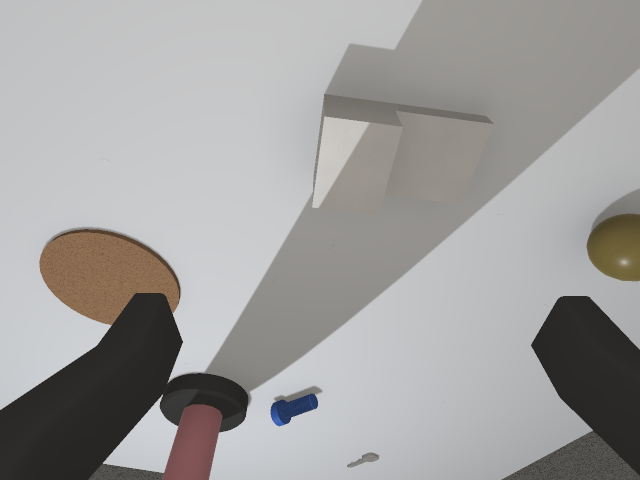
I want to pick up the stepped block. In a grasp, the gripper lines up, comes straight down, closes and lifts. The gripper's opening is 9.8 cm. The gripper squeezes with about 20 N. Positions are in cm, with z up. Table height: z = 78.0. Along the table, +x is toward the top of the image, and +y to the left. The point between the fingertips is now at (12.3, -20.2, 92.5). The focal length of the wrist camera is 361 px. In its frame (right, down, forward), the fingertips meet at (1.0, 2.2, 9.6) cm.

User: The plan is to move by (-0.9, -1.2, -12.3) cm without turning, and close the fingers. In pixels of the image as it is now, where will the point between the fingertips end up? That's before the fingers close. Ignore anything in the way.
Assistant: (363, 155)

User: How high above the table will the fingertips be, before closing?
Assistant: 2.2 cm

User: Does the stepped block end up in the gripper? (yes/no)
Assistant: yes
